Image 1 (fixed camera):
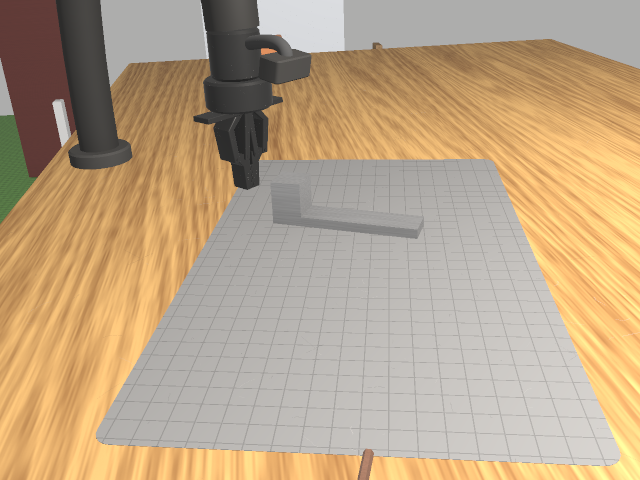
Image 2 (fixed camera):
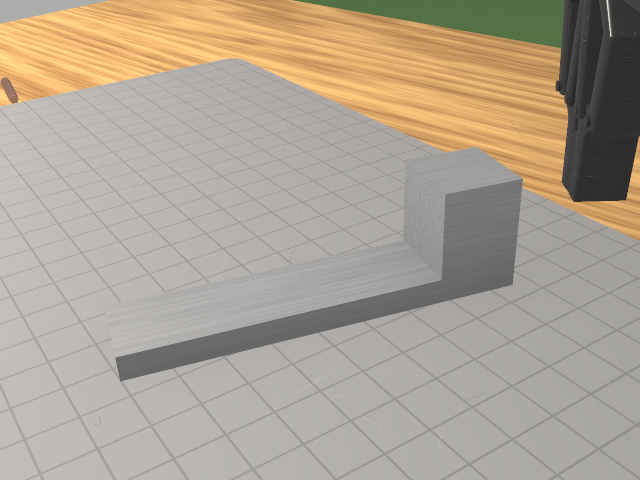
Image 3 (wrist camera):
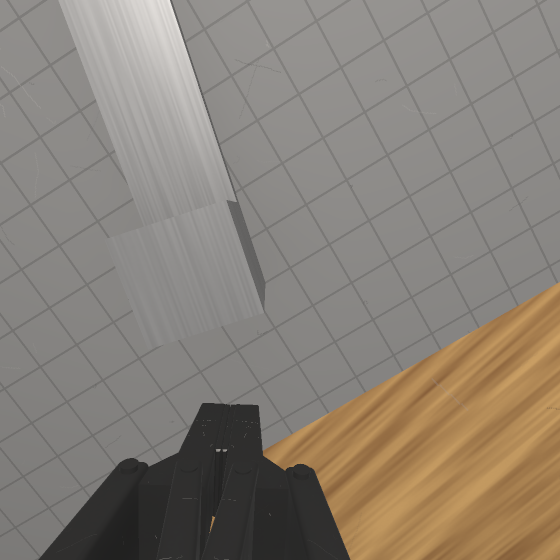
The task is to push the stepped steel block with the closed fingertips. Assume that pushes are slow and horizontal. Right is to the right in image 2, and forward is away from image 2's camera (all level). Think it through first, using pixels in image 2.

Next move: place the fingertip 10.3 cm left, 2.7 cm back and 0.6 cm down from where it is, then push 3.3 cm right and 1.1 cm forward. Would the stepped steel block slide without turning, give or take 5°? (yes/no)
Center of mass: (376, 259)
Path: (357, 242) to (434, 226)
The line of the push goes through the center of mass.
That leaves almost no lever to turn it.
Answer: yes
